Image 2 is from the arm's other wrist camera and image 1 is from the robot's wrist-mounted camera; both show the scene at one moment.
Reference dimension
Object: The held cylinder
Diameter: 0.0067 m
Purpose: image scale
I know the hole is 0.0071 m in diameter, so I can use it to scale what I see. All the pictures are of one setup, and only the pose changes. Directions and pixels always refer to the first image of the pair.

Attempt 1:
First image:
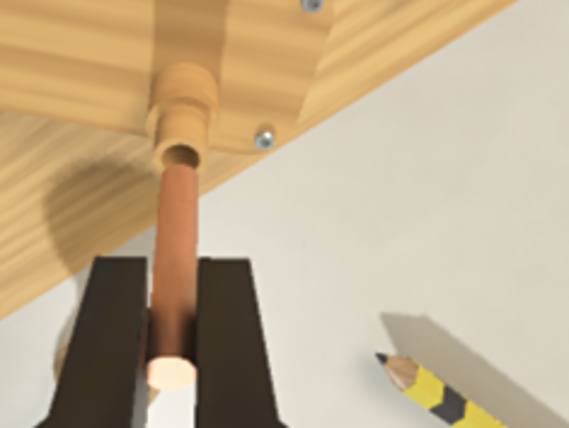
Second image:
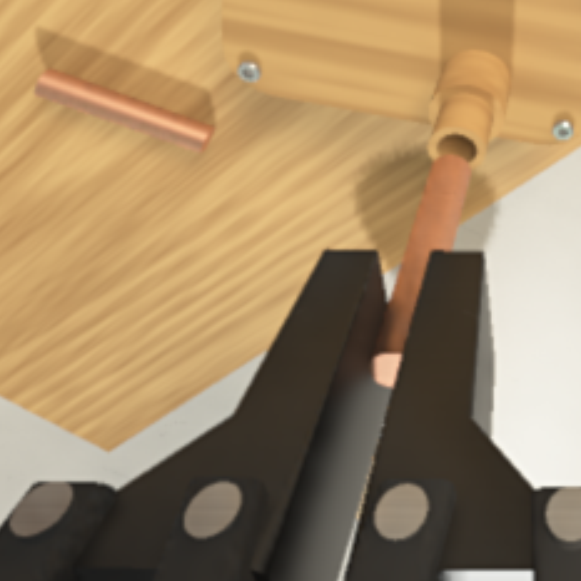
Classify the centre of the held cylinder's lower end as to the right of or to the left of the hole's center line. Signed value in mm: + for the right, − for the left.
0.0
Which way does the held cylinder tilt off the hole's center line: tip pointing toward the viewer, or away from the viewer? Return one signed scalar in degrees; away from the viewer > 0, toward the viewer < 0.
0.0
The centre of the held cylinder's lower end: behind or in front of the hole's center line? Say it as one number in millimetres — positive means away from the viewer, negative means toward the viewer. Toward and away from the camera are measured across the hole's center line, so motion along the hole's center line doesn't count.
0.0
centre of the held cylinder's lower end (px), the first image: [179, 179]
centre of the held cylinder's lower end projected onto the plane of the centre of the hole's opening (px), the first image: [180, 159]

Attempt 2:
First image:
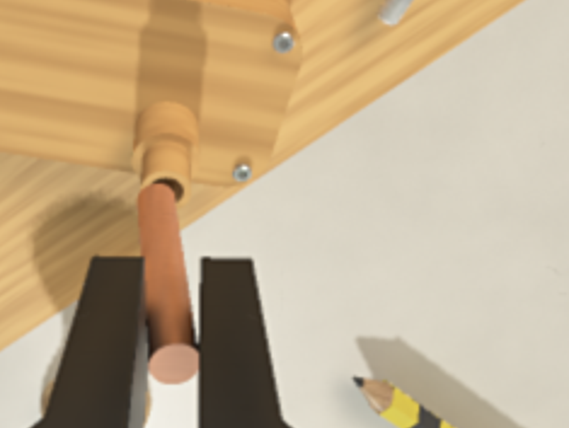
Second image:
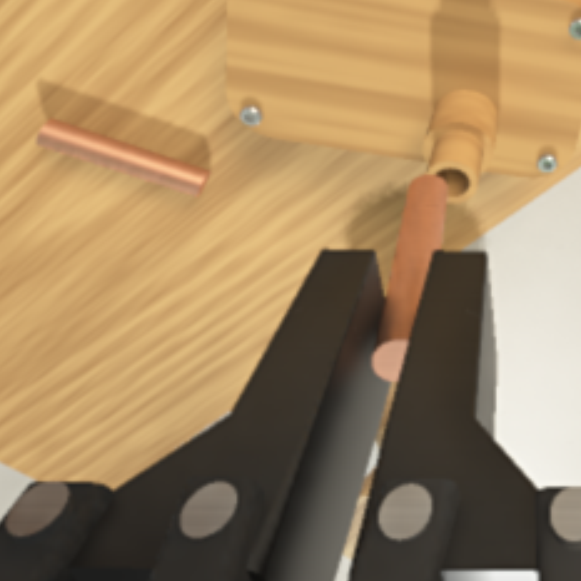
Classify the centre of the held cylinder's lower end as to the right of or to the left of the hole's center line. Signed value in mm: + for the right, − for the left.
-1.8
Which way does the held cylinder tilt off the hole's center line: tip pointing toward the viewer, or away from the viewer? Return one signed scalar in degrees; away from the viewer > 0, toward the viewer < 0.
+6.1
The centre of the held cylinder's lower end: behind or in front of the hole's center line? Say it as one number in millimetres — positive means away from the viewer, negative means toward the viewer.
-7.5
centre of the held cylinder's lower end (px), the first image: [155, 199]
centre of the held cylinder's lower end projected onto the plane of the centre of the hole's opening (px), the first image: [156, 160]

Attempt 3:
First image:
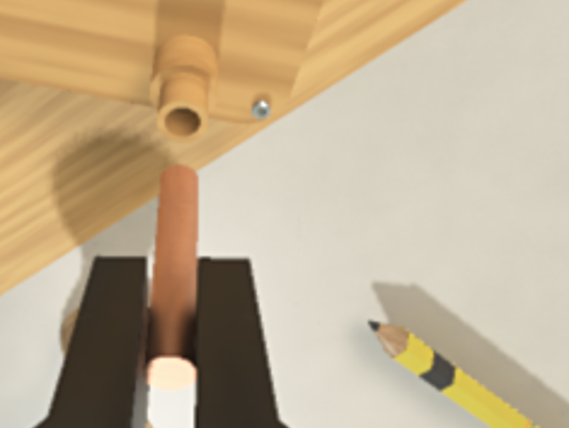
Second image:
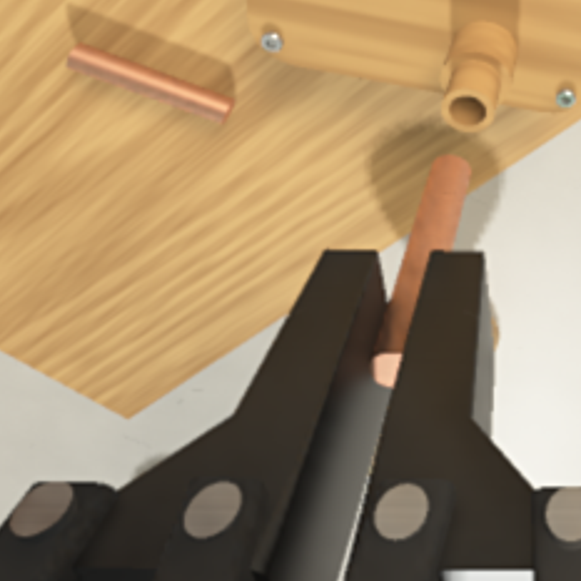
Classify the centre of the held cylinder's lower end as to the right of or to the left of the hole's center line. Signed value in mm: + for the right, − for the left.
0.0
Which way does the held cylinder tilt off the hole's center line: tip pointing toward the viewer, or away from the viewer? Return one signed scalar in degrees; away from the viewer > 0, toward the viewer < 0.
0.0
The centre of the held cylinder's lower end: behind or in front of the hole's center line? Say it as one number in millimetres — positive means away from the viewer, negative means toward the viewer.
0.0
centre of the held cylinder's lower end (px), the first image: [179, 179]
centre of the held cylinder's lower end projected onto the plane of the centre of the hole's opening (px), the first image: [182, 122]

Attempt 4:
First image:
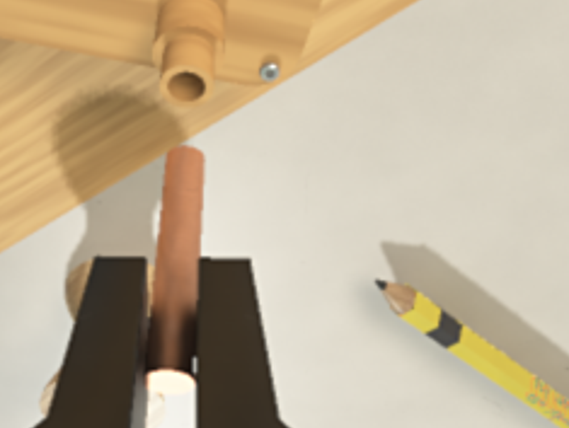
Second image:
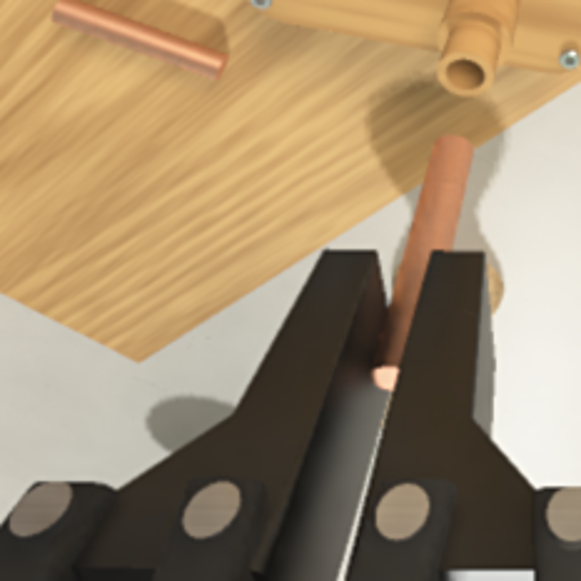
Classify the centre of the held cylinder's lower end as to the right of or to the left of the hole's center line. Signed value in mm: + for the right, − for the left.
+0.6
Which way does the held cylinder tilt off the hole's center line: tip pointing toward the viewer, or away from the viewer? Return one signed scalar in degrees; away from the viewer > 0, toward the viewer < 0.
-6.8
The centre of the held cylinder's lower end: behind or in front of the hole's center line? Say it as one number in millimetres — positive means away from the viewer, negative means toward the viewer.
+3.7
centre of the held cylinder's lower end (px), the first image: [185, 158]
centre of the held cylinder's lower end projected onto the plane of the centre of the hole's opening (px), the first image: [188, 102]

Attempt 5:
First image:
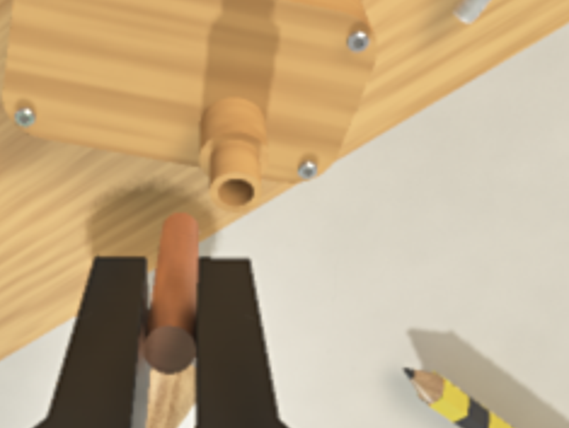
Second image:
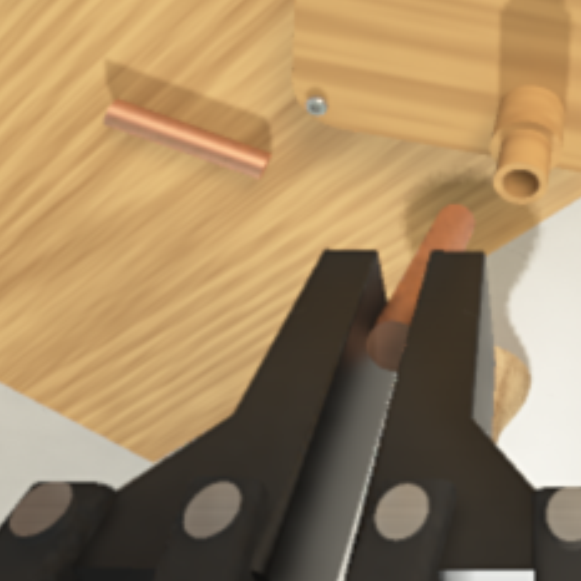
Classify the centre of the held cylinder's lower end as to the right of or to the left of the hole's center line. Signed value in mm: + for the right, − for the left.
-10.2
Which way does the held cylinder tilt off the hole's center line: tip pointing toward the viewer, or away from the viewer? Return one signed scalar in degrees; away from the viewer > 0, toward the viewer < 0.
+21.6
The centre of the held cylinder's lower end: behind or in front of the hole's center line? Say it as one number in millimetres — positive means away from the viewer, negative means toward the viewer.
-0.3
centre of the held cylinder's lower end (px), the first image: [180, 230]
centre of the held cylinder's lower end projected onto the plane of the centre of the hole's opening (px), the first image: [182, 191]
